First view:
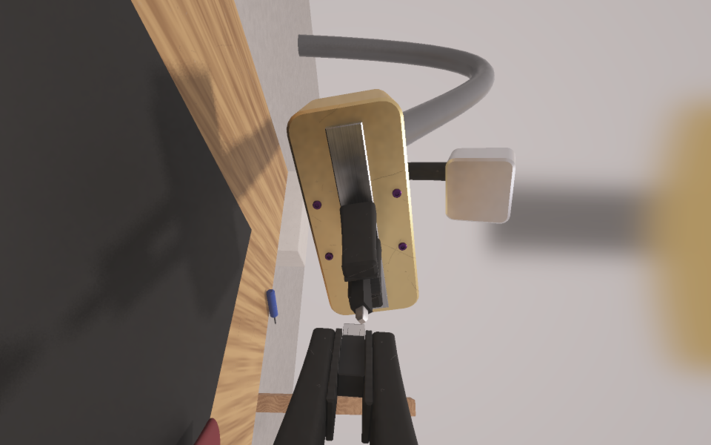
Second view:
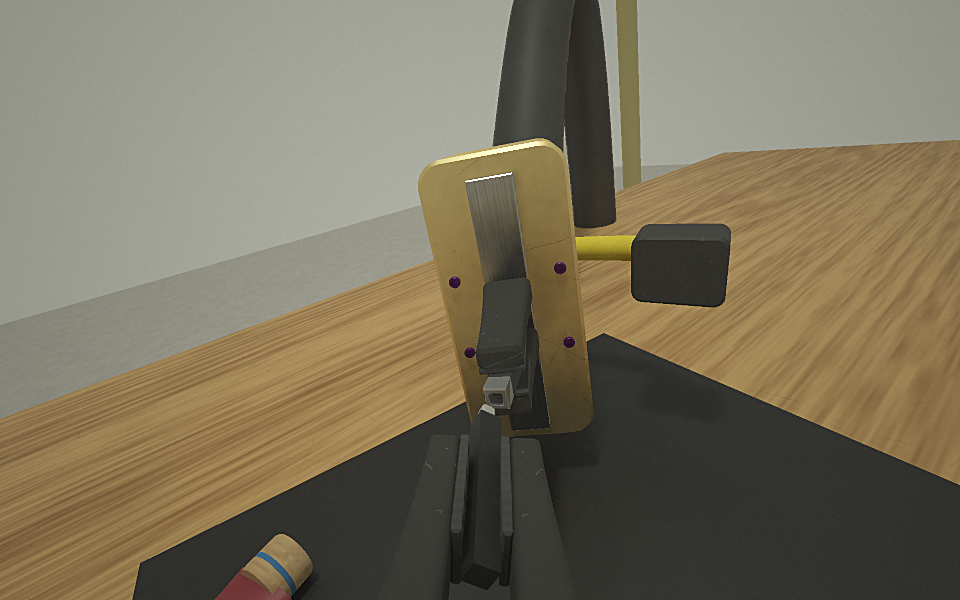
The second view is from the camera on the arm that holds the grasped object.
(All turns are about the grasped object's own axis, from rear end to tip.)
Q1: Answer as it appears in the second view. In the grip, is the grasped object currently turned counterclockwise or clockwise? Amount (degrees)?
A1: clockwise, 26 degrees

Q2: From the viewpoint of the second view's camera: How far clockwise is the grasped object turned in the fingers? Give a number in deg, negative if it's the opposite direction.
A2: 26
